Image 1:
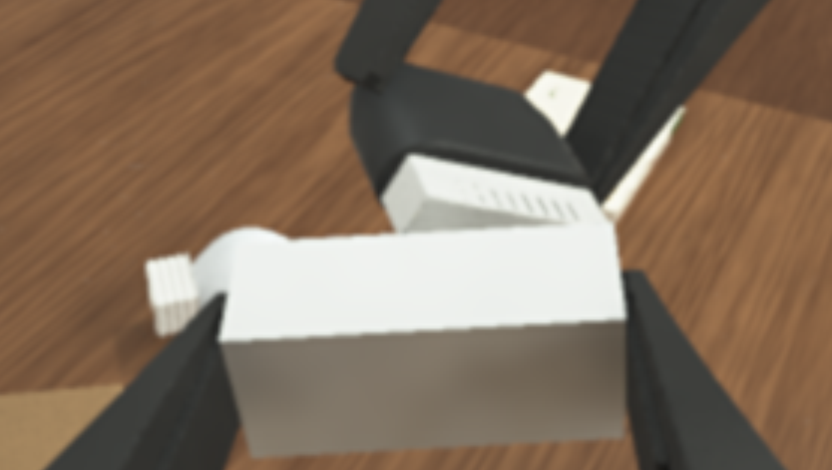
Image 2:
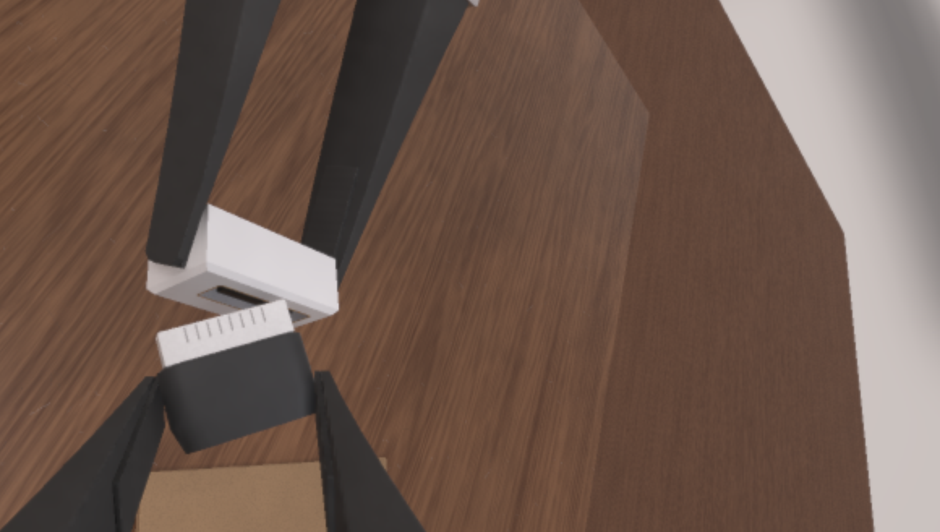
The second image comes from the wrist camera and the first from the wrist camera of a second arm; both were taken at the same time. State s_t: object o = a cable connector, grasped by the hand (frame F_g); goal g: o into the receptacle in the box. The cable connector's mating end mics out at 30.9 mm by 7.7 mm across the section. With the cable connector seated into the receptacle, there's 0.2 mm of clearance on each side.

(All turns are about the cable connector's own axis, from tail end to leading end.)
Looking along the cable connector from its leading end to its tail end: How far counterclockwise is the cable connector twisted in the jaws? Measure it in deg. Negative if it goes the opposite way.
+14
